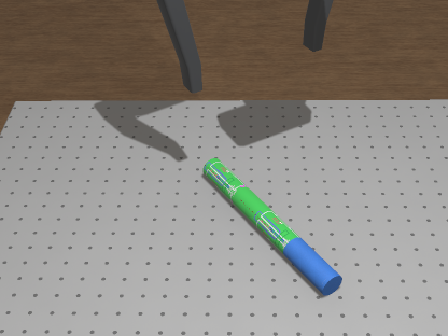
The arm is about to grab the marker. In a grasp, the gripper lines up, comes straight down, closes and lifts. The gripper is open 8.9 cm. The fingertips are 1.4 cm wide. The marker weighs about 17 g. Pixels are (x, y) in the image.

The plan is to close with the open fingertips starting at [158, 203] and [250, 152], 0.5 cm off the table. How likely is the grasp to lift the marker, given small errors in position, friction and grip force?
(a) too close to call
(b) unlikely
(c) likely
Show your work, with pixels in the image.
Way in: clear.
The fingers overlap it by 1.1 cm from their tips.
Width at the pads: 1.5 cm
Once gripped, the pads press on it head-on.
Weight: about 17 g
Center of mass: [266, 221], 6.7 cm horizontally from the middle of where it's gripped
The pads can hold that.
Answer: c
